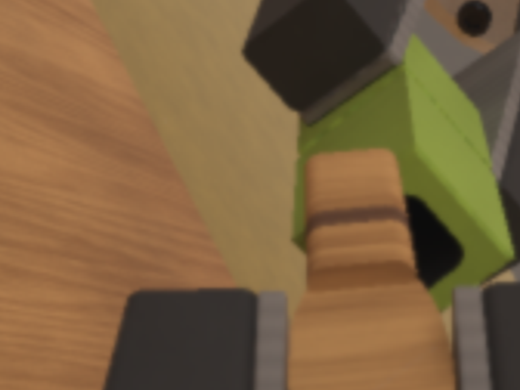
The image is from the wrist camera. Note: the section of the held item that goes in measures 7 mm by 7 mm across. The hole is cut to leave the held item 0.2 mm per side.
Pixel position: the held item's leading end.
x=353, y=193
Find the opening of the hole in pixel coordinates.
x=404, y=251
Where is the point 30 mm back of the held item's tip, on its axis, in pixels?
x=371, y=378
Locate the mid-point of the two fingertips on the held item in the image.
x=371, y=354
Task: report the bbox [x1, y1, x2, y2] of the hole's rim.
[336, 187, 470, 312]
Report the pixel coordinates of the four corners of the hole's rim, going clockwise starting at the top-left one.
x=336, y=245, x=410, y=187, x=470, y=256, x=397, y=312
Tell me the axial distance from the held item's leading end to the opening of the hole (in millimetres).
0 mm
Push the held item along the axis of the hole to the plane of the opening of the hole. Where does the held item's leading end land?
x=353, y=192
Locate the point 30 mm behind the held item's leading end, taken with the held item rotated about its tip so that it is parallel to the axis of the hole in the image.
x=358, y=374
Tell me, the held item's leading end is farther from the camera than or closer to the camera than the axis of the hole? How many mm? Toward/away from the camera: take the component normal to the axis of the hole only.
Closer, 5 mm
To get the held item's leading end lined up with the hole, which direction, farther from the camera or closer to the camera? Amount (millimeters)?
Farther, 5 mm
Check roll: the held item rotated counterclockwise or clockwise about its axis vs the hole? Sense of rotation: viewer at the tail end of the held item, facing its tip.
Clockwise
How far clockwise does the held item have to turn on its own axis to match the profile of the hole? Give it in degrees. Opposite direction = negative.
-35
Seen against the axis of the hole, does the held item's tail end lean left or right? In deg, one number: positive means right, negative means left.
1
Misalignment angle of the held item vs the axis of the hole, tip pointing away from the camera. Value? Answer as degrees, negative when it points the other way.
-1
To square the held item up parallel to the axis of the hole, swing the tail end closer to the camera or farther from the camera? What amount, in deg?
Closer, 1 deg
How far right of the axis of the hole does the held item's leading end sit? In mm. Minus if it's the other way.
-4
